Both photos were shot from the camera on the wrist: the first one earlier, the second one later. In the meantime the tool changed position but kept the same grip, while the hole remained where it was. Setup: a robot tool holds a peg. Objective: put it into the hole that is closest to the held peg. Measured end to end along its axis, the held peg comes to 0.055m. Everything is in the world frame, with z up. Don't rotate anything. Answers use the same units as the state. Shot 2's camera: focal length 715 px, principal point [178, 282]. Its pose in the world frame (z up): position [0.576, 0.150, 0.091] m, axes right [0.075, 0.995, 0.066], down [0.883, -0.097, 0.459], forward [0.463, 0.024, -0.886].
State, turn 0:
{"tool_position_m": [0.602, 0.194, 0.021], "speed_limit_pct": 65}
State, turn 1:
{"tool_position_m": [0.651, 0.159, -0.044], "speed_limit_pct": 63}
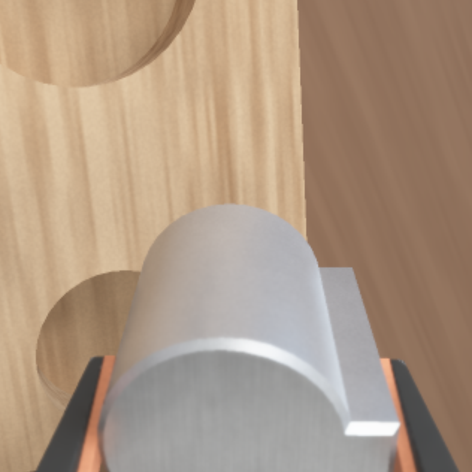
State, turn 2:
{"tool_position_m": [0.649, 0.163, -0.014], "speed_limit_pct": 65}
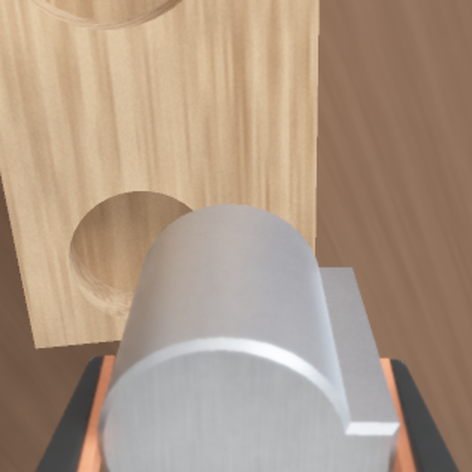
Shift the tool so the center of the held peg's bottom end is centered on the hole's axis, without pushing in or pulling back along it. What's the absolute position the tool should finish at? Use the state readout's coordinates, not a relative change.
[0.662, 0.143, -0.014]
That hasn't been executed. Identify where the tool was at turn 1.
[0.651, 0.159, -0.044]
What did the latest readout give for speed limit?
65%
